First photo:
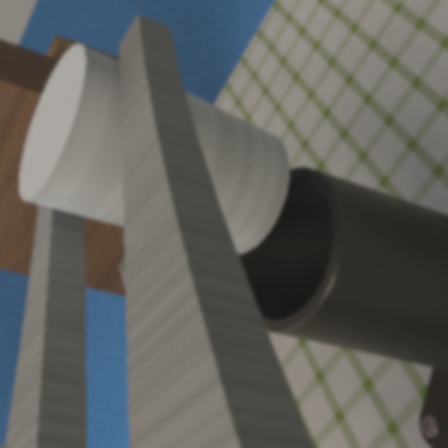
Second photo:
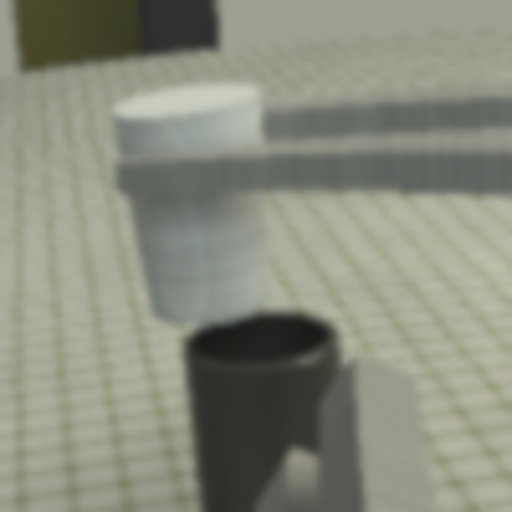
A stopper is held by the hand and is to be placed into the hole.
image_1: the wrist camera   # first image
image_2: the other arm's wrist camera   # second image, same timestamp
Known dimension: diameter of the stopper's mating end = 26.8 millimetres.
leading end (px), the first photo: (249, 192)
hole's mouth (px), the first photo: (282, 247)
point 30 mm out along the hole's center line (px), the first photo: (144, 208)
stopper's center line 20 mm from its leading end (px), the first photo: (159, 160)
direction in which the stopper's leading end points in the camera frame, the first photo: [0.88, 0.31, 0.37]
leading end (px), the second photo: (211, 302)
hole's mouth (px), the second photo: (260, 337)
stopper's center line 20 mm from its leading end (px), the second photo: (198, 207)
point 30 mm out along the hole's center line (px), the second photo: (250, 193)
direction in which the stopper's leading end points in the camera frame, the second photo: [0.07, 0.86, 0.51]
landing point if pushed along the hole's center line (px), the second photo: (214, 335)
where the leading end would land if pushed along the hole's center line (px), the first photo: (278, 201)

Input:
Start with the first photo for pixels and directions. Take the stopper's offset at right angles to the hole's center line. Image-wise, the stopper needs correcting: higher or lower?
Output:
Lower

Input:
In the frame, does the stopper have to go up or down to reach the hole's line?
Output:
It has to go down in the frame.

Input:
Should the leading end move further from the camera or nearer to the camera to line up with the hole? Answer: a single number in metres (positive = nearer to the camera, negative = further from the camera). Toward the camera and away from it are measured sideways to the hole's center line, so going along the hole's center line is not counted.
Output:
0.0054

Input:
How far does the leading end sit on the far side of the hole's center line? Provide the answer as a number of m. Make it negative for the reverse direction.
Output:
0.0054

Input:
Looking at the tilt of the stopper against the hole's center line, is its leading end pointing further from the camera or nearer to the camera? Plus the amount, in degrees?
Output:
1° nearer

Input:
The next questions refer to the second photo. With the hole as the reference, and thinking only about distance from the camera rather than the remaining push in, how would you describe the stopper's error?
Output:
Further from the camera than the target

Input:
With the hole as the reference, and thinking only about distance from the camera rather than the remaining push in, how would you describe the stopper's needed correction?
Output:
Closer to the camera
